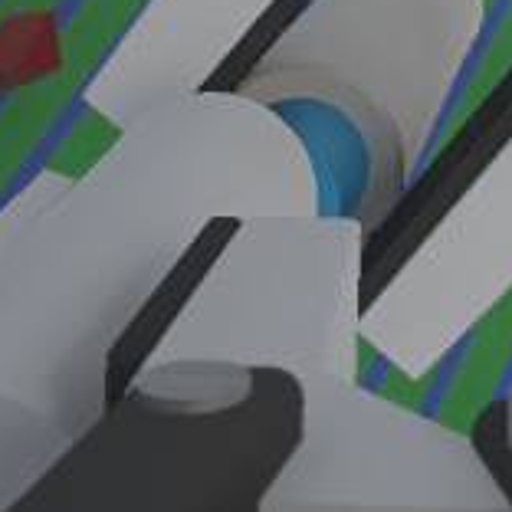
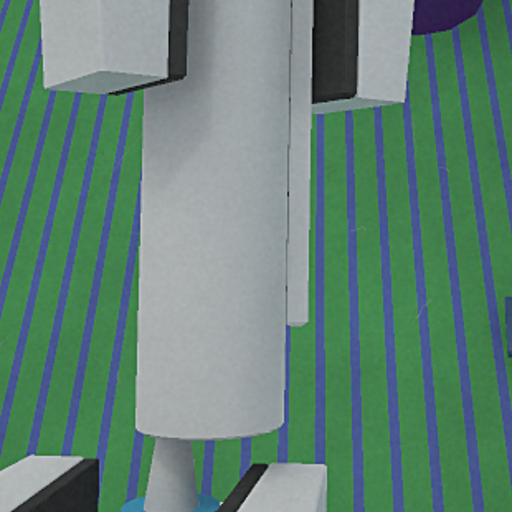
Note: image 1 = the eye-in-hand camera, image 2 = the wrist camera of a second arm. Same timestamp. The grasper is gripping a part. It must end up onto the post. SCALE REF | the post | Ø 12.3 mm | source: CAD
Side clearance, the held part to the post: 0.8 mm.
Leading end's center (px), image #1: (211, 196)
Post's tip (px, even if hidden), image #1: (252, 237)
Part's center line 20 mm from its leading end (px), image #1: (144, 288)
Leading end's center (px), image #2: (210, 426)
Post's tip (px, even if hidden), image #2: (173, 433)
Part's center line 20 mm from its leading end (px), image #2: (214, 250)
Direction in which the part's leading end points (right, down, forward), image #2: [-0.01, 1.00, -0.05]
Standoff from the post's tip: 1 mm
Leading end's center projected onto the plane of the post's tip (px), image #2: (210, 436)
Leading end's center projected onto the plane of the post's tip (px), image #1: (215, 192)
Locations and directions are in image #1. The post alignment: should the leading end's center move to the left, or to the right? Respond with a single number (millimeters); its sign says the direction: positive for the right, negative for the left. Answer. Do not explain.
3
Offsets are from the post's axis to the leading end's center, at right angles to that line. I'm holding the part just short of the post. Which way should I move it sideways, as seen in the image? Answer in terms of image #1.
Right.
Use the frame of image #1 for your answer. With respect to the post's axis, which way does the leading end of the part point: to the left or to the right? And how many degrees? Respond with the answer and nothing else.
0°
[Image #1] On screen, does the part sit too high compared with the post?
Yes
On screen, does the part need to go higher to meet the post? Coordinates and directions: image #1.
No
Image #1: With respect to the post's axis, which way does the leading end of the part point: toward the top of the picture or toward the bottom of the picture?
Up
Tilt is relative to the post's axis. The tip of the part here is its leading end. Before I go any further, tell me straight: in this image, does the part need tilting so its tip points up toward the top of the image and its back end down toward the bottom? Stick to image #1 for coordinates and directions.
No
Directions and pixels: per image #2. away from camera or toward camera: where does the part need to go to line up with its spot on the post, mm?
away from camera, 2 mm
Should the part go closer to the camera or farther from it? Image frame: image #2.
Farther
